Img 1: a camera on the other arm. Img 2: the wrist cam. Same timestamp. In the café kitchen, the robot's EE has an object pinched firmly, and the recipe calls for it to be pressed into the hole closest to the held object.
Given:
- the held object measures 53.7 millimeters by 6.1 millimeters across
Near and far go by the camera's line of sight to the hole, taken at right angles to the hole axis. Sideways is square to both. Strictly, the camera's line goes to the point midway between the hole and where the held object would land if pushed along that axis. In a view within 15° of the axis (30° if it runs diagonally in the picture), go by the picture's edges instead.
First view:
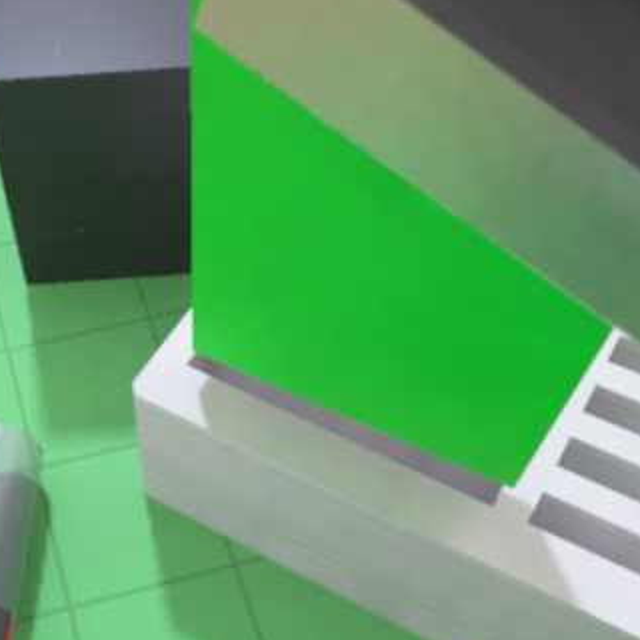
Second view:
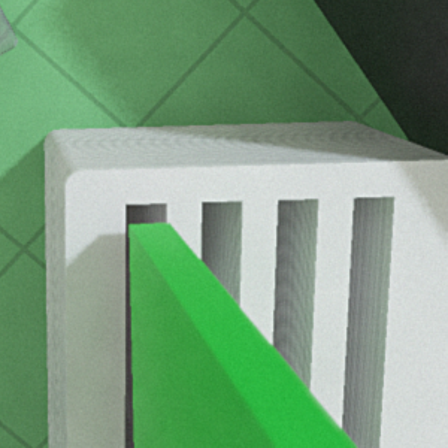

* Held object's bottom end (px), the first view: (353,403)
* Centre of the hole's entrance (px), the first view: (340,418)
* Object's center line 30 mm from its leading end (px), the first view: (393,252)
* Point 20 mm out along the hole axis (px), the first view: (362,331)
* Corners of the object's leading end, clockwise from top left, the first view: (210,325), (527,459), (513,490), (192,351)
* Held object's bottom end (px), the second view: (152,388)
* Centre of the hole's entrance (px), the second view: (145,364)
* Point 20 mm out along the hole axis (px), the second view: (180,441)
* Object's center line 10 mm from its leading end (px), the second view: (169,427)
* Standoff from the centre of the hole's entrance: 4.8 mm
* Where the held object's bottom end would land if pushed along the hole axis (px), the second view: (144,372)
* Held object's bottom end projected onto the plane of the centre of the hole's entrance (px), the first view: (348,421)
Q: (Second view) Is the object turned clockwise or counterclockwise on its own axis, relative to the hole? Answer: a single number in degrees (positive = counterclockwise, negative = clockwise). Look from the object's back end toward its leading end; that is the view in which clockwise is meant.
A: 1.4
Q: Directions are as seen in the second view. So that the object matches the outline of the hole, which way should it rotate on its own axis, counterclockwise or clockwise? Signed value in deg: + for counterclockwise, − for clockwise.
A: -1.4
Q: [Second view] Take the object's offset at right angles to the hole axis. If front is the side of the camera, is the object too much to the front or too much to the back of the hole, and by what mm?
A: Too much to the back, 1.2 mm.
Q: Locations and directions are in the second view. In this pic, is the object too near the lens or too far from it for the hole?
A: Too far
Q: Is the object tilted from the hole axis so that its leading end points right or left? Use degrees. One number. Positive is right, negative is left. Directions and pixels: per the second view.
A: 0.0
